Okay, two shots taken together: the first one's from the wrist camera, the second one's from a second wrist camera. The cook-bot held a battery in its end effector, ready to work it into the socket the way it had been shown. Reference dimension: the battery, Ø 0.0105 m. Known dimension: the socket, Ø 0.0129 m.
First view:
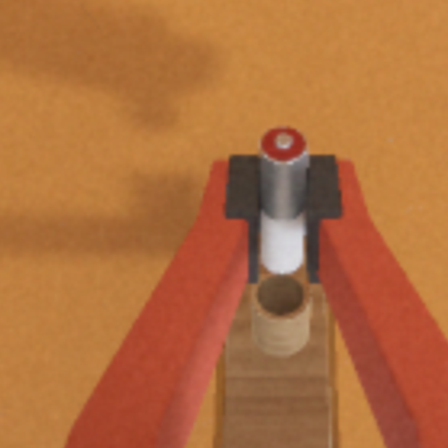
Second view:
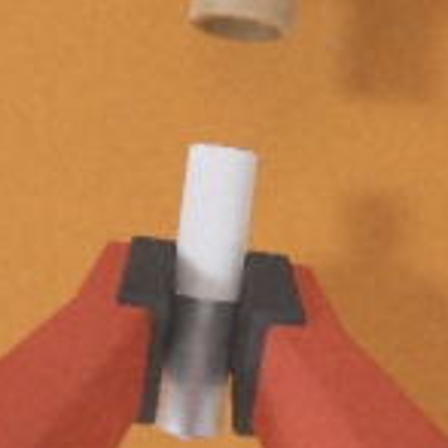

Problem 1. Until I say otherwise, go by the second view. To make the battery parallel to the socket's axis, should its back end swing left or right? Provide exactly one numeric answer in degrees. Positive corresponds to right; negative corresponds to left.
0.0
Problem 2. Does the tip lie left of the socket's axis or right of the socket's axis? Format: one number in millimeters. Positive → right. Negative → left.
0
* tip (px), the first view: (281, 256)
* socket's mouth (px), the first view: (280, 294)
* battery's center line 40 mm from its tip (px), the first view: (283, 155)
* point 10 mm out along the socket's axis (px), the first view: (280, 275)
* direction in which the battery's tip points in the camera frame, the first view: [0.00, 0.69, 0.73]
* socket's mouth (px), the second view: (240, 30)
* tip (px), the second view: (224, 149)
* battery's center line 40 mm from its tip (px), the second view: (190, 405)
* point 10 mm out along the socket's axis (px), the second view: (232, 92)
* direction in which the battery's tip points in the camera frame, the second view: [0.13, -0.98, 0.17]
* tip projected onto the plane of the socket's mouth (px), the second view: (239, 30)
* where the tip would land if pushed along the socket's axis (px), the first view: (281, 294)
